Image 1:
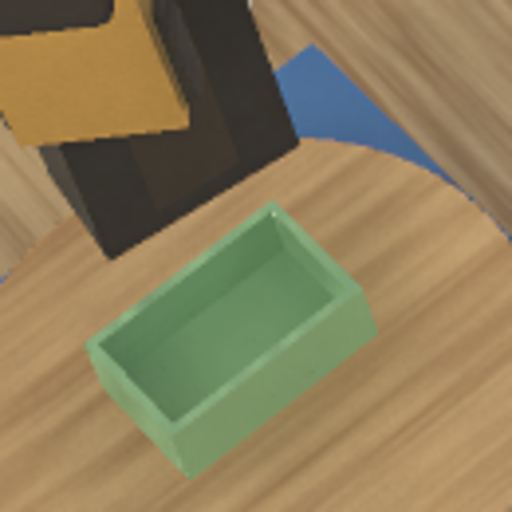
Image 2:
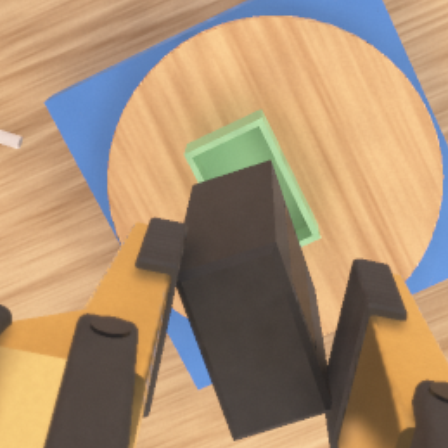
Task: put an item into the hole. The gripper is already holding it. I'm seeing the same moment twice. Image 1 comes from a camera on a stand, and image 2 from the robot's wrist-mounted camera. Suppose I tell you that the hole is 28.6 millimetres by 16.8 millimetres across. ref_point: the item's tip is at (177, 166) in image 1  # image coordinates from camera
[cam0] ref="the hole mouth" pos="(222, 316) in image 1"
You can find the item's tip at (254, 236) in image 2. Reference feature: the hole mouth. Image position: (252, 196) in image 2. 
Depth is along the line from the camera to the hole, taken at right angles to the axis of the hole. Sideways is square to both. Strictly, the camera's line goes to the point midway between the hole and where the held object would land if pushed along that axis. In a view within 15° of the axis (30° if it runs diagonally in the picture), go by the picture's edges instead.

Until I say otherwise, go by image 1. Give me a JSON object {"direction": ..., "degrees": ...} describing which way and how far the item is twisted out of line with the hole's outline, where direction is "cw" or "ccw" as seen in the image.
{"direction": "cw", "degrees": 7}
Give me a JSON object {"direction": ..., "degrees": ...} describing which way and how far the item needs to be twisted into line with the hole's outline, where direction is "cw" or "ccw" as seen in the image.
{"direction": "ccw", "degrees": 7}
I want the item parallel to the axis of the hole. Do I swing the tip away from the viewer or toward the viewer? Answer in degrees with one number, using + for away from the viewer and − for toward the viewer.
0
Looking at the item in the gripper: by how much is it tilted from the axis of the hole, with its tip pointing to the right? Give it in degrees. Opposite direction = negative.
0
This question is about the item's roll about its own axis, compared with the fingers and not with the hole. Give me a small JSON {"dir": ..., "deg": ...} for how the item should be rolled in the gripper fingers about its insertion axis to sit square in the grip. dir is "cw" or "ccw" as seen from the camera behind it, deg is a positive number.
{"dir": "cw", "deg": 30}
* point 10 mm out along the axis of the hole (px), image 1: (205, 275)
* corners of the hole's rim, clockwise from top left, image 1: (97, 344), (270, 211), (347, 288), (173, 424)
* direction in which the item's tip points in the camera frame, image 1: [0.14, 0.61, 0.78]
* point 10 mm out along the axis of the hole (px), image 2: (252, 209)
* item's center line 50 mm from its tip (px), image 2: (254, 340)
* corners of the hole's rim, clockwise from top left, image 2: (192, 157), (258, 126), (312, 235), (247, 265)
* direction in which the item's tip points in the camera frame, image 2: [0.00, -0.22, 0.97]
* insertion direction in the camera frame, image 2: [0.00, -0.22, 0.97]
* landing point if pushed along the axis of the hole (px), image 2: (254, 188)
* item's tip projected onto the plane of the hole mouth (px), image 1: (237, 315)
